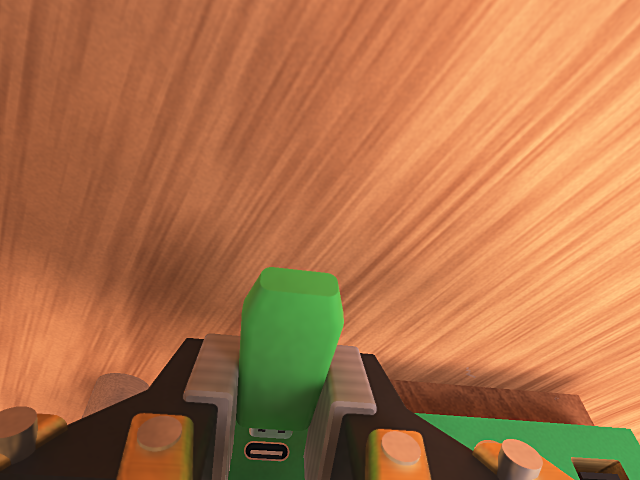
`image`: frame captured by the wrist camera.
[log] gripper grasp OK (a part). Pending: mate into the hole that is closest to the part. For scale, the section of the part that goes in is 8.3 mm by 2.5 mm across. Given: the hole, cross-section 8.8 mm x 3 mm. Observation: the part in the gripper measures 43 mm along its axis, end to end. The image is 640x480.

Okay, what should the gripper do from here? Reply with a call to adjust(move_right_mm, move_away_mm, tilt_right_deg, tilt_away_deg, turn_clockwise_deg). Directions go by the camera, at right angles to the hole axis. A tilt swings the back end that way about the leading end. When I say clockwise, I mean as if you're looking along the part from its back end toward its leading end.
adjust(0.0, 0.0, 0, 0, 0)
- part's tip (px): [270, 431]
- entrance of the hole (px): [266, 451]
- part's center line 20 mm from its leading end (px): [280, 378]
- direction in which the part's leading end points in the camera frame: [-0.16, 0.74, 0.65]
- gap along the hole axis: 10 mm
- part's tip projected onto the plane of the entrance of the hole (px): [266, 451]
